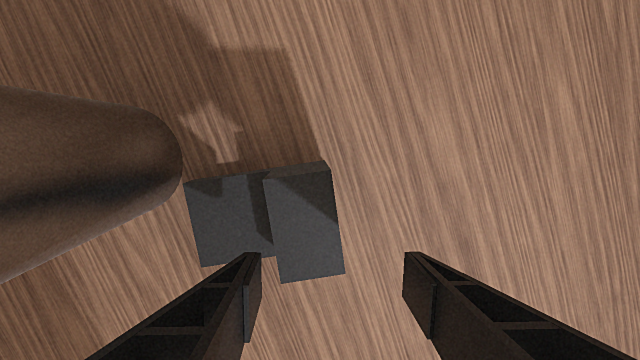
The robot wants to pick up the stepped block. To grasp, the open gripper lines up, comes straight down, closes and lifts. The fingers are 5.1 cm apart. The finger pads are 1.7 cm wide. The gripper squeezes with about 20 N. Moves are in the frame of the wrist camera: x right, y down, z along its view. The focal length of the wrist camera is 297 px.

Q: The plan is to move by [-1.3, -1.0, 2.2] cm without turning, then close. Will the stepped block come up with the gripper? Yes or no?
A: No

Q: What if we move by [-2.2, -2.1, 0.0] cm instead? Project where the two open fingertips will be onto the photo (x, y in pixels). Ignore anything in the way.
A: [200, 217] and [342, 217]

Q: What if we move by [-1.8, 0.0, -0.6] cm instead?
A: [204, 280] and [354, 279]
